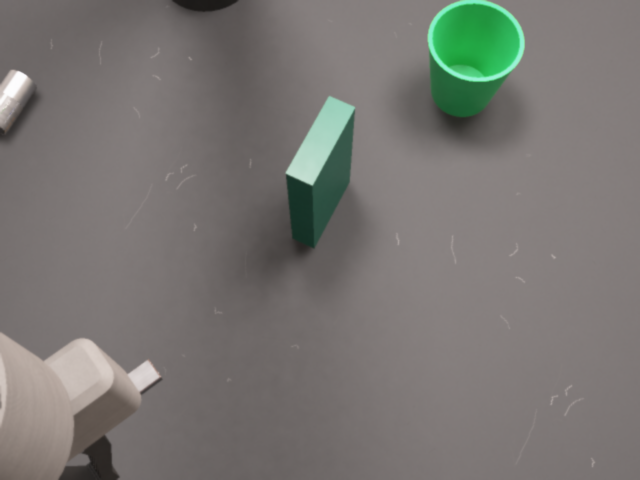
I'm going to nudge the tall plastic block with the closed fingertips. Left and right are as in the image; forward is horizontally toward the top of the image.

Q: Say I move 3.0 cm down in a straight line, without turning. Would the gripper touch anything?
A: No.
